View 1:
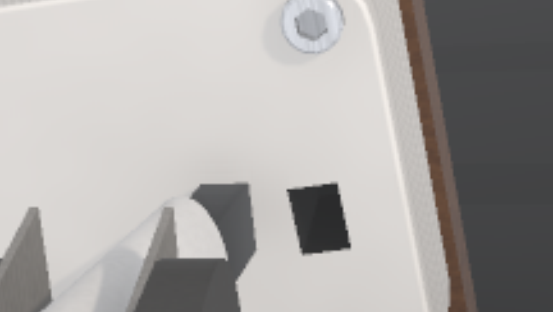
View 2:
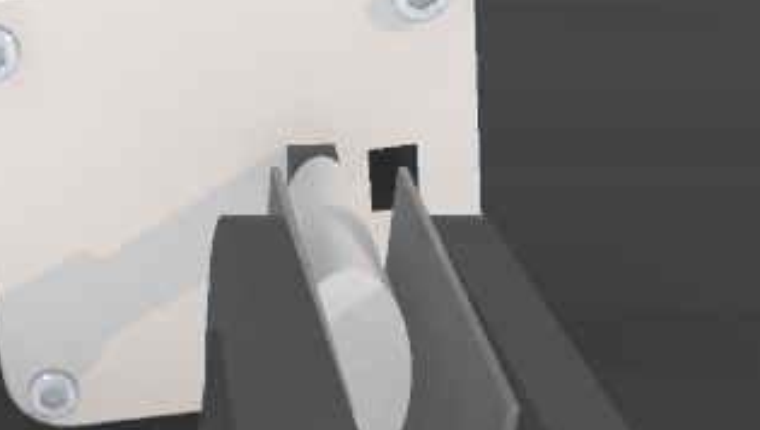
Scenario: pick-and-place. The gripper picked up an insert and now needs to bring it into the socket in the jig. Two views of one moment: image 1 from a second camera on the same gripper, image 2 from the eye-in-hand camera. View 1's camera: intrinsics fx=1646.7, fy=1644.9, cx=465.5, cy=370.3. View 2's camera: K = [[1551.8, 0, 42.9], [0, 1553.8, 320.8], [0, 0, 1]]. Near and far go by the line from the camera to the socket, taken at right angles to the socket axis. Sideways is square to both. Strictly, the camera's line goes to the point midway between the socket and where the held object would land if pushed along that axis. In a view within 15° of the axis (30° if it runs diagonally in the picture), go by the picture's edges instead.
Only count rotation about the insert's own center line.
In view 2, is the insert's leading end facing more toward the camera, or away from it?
Away
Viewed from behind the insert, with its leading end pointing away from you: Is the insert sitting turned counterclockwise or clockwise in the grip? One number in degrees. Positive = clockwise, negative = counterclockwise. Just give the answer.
-4
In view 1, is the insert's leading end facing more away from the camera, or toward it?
Away
